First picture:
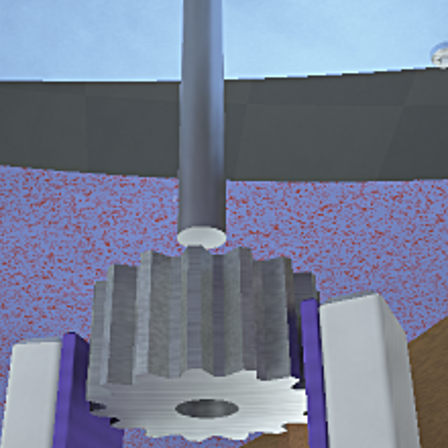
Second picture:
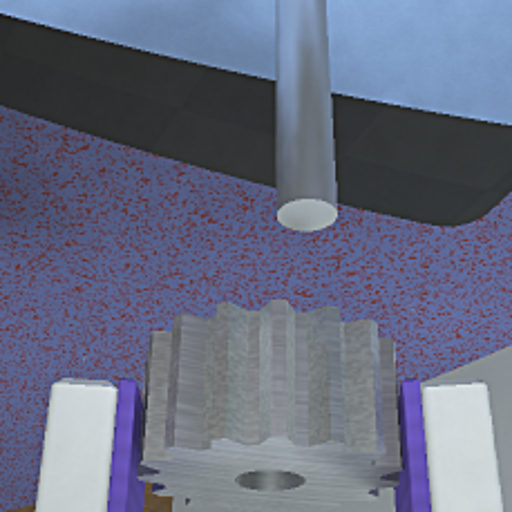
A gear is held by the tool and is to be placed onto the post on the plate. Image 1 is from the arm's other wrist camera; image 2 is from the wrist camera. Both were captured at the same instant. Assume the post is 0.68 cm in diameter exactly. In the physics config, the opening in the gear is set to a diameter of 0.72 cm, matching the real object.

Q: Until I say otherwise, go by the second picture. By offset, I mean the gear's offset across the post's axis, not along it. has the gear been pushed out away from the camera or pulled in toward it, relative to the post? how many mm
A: pushed out away from the camera, 8.7 mm

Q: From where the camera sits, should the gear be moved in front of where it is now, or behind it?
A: in front

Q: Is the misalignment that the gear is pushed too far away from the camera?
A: Yes

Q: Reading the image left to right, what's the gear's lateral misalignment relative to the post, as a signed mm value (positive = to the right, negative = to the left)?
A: -4.2 mm

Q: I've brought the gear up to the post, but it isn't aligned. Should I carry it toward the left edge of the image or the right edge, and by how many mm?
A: The right edge, 4.2 mm
